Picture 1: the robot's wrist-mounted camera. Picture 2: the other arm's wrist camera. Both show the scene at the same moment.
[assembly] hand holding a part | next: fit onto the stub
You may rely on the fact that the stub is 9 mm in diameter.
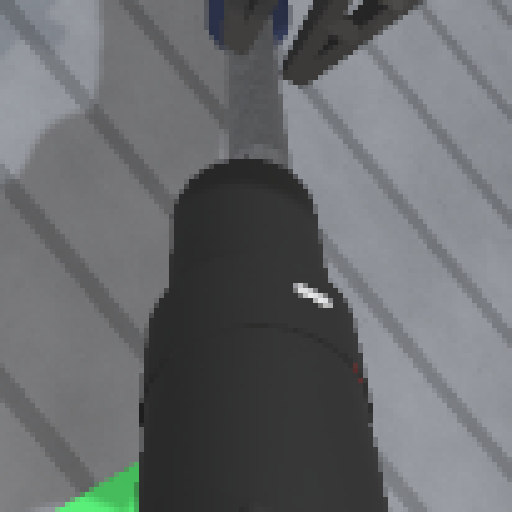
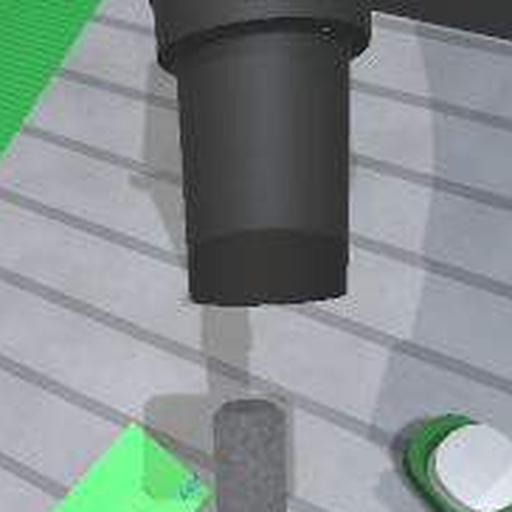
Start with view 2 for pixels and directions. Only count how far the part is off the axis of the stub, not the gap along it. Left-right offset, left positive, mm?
-2.5 mm
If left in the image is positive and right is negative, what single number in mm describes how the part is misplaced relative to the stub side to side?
-2.5 mm
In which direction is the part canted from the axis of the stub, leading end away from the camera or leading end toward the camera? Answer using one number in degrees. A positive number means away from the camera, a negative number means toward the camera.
0.3
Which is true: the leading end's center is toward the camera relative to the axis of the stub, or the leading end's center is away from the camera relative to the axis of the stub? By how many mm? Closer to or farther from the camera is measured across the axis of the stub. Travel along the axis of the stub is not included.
away, 0.4 mm
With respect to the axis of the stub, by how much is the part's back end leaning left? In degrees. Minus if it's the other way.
0.4
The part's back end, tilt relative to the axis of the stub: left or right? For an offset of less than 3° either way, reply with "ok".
ok
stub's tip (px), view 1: [260, 178]
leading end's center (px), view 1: [244, 220]
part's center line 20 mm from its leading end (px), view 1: [249, 314]
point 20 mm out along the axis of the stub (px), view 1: [265, 257]
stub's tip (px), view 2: [248, 406]
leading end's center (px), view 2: [267, 297]
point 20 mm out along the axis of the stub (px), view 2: [243, 235]
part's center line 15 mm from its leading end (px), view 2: [264, 158]
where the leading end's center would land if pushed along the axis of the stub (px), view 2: [269, 404]
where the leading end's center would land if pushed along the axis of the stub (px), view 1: [242, 172]
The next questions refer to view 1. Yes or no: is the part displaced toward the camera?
Yes
